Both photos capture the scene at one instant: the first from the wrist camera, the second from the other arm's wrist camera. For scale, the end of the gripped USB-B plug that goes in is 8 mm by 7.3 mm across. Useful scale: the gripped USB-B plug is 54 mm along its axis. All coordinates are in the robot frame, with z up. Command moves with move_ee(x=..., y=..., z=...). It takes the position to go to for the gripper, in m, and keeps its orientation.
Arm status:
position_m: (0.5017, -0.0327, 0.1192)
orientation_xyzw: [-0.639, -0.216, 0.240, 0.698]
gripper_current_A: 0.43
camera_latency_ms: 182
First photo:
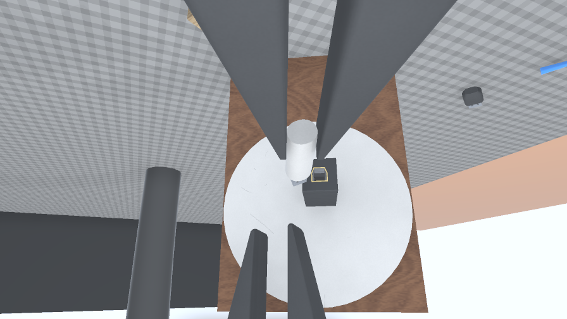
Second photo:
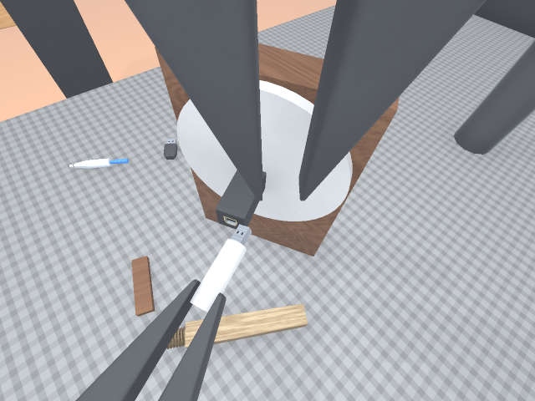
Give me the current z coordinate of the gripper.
0.1192 m
